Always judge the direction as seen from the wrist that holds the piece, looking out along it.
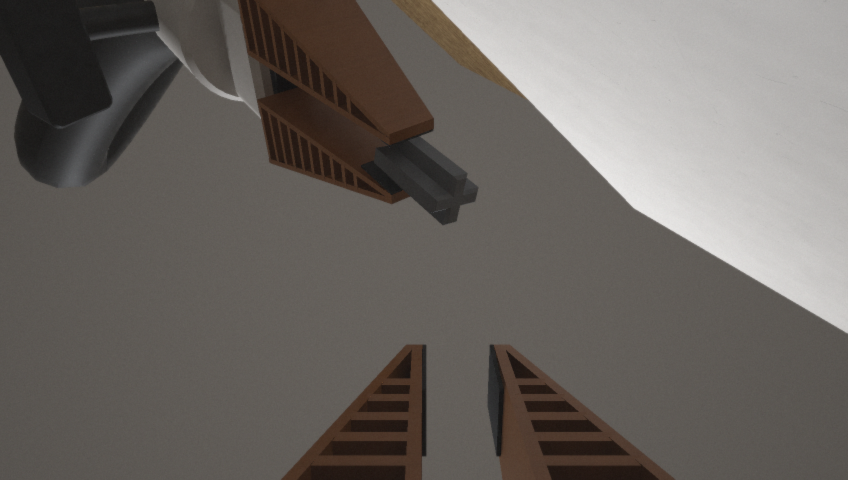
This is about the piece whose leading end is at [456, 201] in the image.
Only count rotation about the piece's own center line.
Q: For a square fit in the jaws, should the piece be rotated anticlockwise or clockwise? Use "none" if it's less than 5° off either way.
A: clockwise
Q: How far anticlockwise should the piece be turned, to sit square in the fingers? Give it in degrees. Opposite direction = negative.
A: -11
